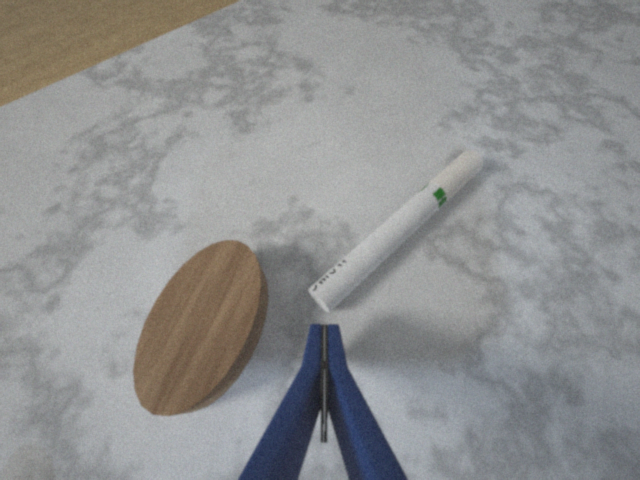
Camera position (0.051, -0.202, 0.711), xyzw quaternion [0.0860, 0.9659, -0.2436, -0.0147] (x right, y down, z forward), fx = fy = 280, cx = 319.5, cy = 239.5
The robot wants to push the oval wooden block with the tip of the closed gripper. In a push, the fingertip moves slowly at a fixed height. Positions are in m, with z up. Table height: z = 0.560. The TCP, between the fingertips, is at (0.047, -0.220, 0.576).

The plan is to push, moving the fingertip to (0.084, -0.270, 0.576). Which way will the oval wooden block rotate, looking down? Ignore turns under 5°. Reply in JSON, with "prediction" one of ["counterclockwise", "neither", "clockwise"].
{"prediction": "counterclockwise"}
